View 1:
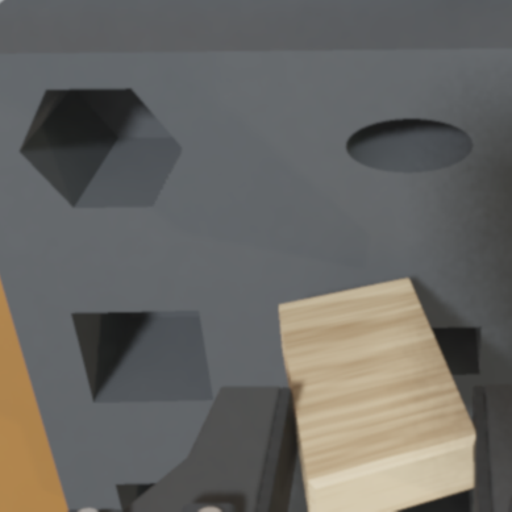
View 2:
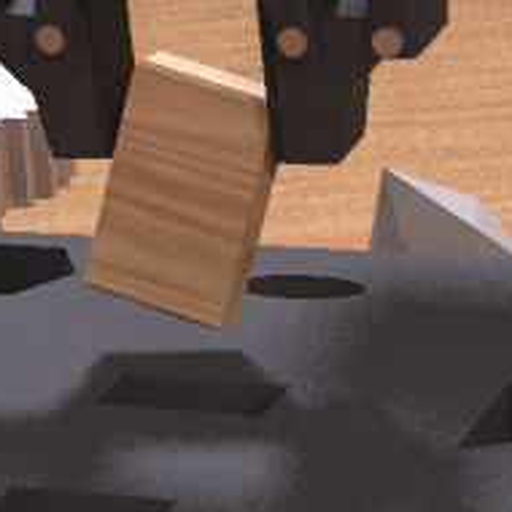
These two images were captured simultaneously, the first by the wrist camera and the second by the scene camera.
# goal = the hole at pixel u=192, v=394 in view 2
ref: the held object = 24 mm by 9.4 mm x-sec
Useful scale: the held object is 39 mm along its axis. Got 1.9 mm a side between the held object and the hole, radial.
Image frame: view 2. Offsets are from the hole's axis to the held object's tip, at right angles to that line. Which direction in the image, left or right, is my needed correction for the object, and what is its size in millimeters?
Right, 3.9 mm
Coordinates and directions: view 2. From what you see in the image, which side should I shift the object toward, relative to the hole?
The right
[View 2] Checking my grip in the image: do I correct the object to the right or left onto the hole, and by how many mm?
Right, 3.9 mm
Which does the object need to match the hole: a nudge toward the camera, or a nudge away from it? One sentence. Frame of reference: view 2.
It needs a nudge toward the camera.
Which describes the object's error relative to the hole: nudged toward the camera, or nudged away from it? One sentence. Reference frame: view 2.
It's nudged away from the camera.
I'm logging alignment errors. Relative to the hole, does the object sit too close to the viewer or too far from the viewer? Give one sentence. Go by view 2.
It sits too far from the viewer.
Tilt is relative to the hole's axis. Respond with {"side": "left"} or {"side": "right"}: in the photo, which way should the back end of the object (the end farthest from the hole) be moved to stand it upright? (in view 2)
{"side": "left"}
